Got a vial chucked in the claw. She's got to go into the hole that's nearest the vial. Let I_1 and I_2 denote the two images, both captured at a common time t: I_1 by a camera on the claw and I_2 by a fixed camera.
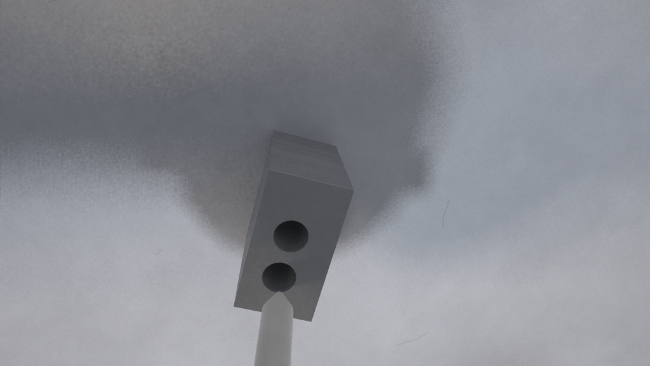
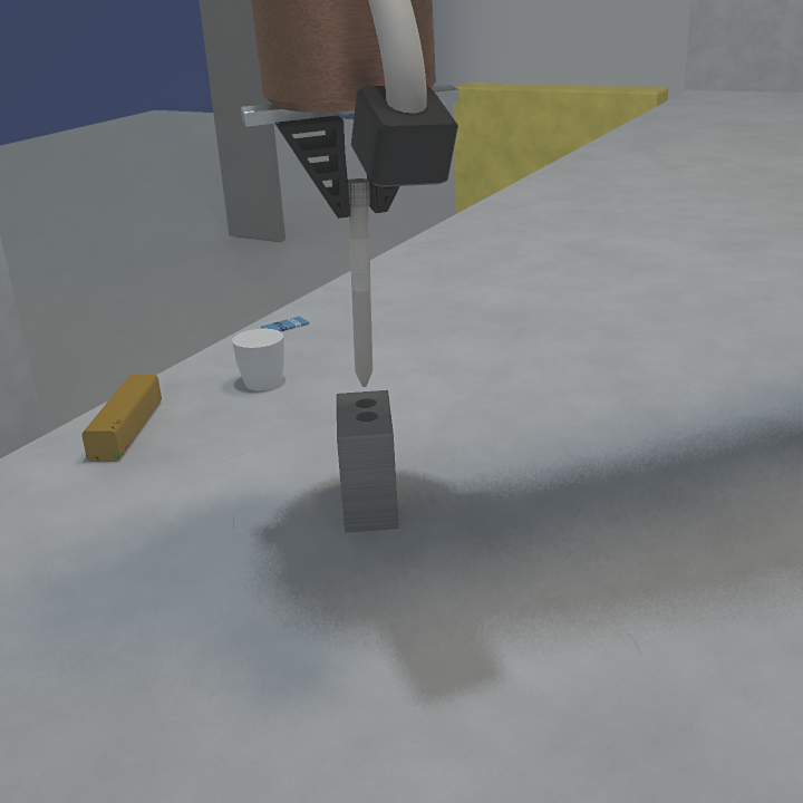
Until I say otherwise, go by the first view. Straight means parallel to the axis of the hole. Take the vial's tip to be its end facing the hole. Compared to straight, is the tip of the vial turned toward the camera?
Yes
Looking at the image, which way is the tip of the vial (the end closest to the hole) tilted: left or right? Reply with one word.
right
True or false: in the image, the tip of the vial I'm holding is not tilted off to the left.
True
